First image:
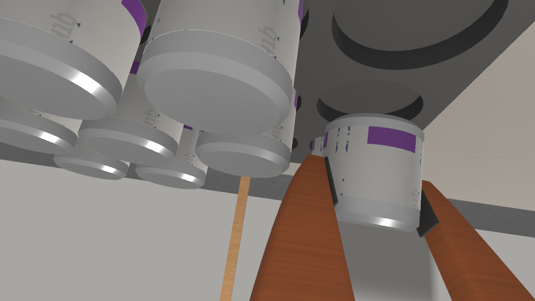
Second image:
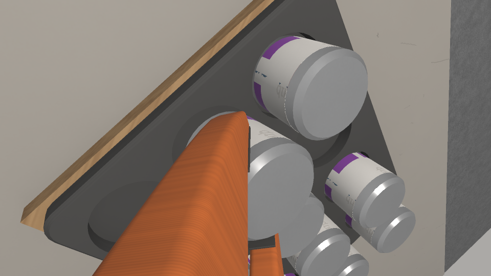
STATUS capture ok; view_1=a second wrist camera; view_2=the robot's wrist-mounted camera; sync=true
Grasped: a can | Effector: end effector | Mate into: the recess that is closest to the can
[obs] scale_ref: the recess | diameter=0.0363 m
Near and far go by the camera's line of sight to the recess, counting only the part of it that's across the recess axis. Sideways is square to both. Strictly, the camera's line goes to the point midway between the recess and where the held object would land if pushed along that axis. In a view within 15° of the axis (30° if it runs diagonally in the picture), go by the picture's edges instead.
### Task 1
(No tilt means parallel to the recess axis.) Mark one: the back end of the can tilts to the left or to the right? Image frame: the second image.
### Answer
right
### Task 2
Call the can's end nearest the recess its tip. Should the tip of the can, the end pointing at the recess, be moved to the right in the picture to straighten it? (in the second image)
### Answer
Yes
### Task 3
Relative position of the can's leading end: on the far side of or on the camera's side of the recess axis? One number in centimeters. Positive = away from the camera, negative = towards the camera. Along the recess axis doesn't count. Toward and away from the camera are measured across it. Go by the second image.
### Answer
-0.25
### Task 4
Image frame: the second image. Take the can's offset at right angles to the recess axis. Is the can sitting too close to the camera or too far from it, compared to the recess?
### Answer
Too close
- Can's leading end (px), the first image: (372, 128)
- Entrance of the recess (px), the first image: (367, 108)
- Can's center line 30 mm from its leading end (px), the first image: (364, 213)
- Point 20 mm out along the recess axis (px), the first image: (365, 160)
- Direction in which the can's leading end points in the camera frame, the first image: [0.17, -0.96, 0.23]
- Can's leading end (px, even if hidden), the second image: (221, 150)
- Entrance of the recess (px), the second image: (216, 147)
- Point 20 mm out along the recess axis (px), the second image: (237, 173)
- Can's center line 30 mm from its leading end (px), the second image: (271, 191)
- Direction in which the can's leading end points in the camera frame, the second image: [-0.56, -0.37, 0.74]
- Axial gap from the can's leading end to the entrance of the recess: 0.72 cm
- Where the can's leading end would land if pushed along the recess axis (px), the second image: (215, 142)
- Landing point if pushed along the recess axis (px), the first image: (373, 110)
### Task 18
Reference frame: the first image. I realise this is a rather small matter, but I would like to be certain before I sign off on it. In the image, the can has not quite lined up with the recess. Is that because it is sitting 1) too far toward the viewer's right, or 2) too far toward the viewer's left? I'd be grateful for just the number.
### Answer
1
